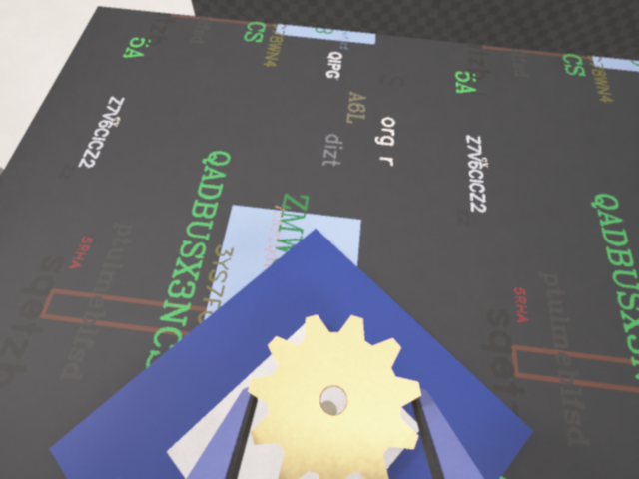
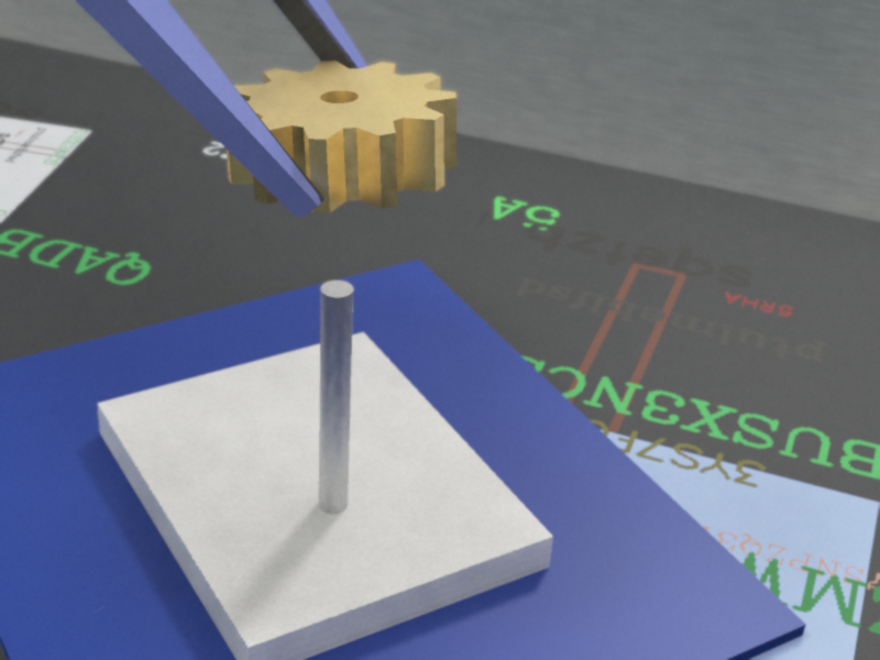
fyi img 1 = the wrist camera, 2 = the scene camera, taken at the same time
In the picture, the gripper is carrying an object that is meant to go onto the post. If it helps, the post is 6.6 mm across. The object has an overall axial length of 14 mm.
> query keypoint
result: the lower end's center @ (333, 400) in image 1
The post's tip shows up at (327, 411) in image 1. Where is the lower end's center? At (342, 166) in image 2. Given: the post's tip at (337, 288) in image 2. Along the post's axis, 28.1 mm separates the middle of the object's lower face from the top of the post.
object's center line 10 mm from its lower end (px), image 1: (333, 400)
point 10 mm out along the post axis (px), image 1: (329, 408)
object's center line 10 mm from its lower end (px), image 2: (340, 117)
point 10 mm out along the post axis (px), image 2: (337, 246)
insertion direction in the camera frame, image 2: [-0.06, 0.83, 0.55]
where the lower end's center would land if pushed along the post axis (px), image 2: (340, 290)
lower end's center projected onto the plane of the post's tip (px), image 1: (328, 408)
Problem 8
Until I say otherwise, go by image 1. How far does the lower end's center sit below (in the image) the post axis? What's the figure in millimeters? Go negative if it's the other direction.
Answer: -0.8
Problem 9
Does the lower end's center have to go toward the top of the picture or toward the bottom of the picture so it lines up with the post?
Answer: down
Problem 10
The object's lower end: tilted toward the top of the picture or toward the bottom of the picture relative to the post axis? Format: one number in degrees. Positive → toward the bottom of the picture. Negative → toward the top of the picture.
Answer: -5
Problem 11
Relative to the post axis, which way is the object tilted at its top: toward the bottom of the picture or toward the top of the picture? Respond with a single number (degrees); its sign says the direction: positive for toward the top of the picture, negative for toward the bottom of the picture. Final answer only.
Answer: -5
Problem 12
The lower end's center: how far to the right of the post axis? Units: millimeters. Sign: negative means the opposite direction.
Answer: +0.4
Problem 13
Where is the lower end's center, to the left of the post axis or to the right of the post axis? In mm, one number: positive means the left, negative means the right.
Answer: -0.4
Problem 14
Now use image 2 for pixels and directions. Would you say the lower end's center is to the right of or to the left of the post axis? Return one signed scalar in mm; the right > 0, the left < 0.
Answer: +0.6
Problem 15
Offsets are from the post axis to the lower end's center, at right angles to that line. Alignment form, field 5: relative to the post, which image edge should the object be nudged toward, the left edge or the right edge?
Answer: Left edge
